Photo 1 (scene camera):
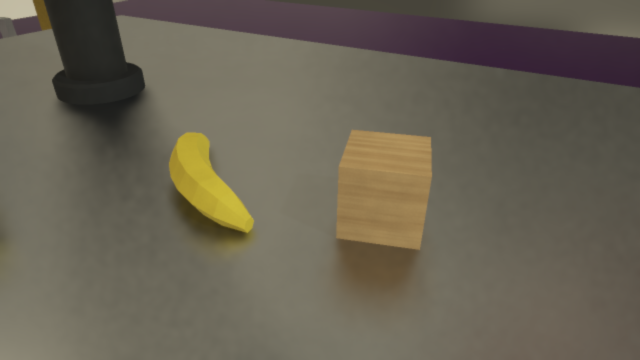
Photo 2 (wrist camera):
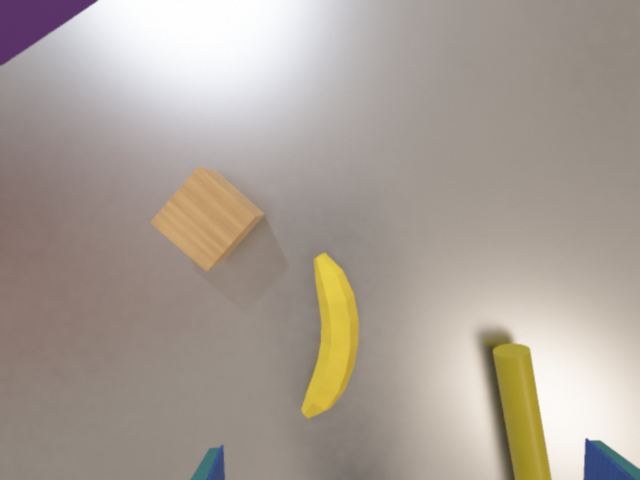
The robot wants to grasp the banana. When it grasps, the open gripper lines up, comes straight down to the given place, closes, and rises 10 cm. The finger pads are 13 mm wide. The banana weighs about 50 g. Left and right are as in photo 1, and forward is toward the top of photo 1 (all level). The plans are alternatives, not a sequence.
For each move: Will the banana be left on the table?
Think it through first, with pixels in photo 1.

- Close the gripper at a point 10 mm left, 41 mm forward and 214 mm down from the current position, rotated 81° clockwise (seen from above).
Open fingertips: [168, 151] and [232, 206]
Their height above the table: 7 mm
Way in: a finger hits the banana at [221, 191].
Answer: Yes.

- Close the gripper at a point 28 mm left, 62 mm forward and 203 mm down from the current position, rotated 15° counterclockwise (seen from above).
Open fingertips: [113, 172] and [232, 129]
Their height above the table: 17 mm
Way in: clear.
The fingers overlap it by 7 mm from their tips.
They meet a corner or a slope.
That's too steep for friction to hold.
Answer: Yes.

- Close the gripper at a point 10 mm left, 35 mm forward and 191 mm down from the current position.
Open fingertips: [111, 169] and [257, 135]
Their height above the table: 30 mm
Way in: clear.
Between the pads: nothing. They close 5 mm short of it.
Answer: Yes.

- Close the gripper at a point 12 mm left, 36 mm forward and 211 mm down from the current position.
Open fingertips: [118, 196] and [257, 160]
Their height above the table: 9 mm
Way in: clear.
The fingers overlap it by 16 mm from their tips.
Width at the pads: 29 mm
Once gripped, the pads press on it about 5° from head-on.
Weight: about 50 g
Center of mass: [198, 172], 5 mm horizontally from the middle of where it's gripped
The pads can hold that.
Answer: No.

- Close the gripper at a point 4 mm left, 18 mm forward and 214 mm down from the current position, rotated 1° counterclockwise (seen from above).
Open fingertips: [119, 216] and [264, 175]
Their height above the table: 6 mm
Way in: clear.
The fingers overlap it by 18 mm from their tips.
Width at the pads: 28 mm
Once gripped, the pads press on it head-on.
Weight: about 50 g
Center of mass: [198, 172], 19 mm horizontally from the middle of where it's gripped
The pads can hold that.
Answer: No.
